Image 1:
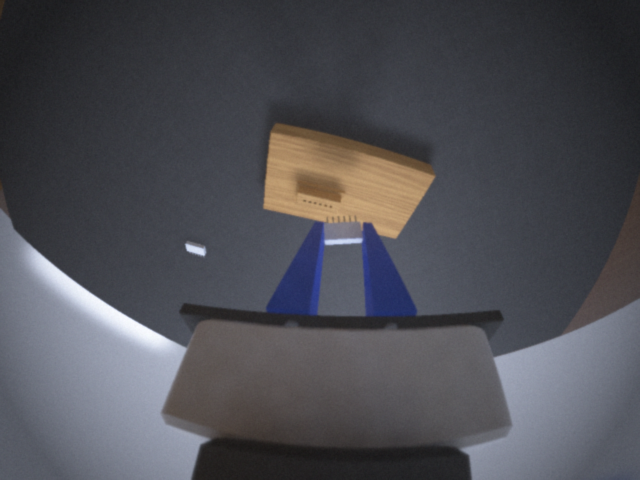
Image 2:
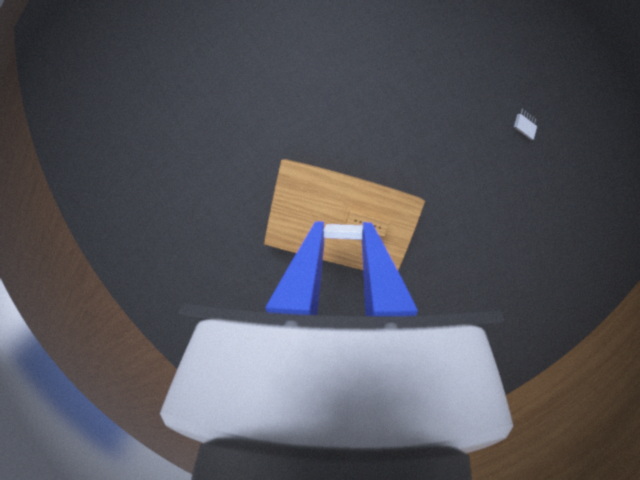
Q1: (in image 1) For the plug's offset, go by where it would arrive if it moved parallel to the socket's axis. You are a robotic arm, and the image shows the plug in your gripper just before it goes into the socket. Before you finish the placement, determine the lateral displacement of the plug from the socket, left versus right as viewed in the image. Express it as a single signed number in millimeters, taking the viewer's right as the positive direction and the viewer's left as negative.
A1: +16 mm

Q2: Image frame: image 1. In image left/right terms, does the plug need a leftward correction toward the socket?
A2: Yes

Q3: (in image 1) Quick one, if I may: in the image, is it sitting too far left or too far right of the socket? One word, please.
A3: right

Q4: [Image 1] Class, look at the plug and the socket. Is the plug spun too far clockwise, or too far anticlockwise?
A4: anticlockwise

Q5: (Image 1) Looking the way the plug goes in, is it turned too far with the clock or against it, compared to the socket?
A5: Against it

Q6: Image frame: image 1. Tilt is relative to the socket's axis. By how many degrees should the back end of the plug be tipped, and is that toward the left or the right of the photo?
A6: 7°, toward the left.

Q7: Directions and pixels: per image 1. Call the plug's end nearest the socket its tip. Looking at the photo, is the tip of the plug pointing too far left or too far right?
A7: It's pointing too far left.

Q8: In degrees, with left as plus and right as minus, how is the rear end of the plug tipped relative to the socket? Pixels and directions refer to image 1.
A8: -7°
